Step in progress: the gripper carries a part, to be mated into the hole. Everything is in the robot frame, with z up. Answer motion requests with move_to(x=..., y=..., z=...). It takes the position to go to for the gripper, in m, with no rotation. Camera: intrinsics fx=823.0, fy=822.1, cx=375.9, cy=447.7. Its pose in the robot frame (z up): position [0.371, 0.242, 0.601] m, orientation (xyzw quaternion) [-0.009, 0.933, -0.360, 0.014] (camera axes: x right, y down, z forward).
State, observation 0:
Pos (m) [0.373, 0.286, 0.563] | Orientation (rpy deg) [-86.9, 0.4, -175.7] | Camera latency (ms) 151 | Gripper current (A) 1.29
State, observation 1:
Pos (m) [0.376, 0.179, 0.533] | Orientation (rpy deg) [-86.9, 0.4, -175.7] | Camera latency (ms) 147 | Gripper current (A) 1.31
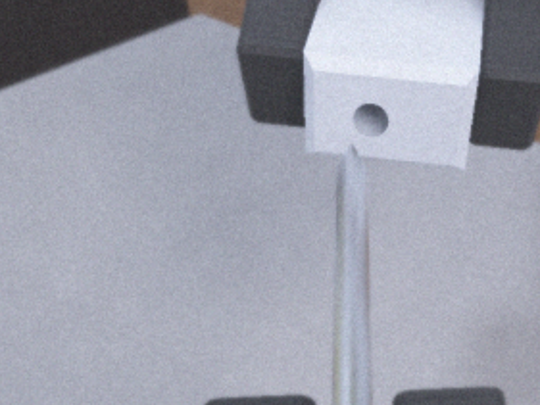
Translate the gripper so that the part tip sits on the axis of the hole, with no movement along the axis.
move_to(x=0.373, y=0.179, z=0.535)
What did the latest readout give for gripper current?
1.31 A
